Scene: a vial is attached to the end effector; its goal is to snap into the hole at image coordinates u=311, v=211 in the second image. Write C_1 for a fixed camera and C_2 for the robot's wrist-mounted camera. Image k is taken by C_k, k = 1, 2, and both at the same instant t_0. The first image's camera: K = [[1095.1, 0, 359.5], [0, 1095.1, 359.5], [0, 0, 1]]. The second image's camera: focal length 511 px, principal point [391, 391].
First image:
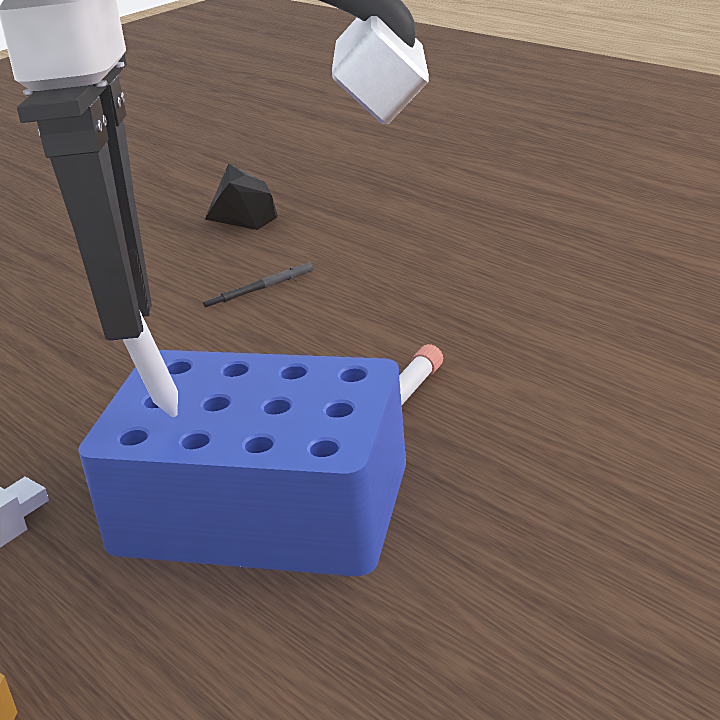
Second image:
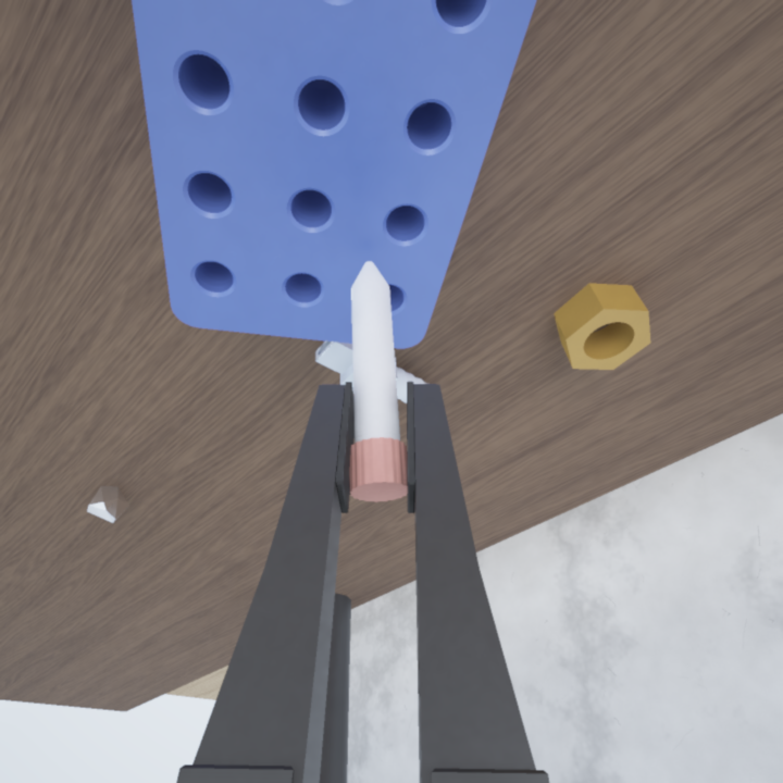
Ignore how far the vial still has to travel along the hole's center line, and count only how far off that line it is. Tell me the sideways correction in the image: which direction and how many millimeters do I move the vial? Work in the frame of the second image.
Left, 17.3 mm
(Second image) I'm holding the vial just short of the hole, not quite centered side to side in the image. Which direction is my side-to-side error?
Rightward.
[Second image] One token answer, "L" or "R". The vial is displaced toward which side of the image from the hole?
R
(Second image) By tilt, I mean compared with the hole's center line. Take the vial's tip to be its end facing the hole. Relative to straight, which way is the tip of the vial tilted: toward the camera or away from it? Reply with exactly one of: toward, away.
toward
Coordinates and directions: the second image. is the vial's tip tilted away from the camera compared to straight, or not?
no
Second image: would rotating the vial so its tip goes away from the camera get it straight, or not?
yes
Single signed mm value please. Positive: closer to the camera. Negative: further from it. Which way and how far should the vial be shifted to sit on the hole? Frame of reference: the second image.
14.7
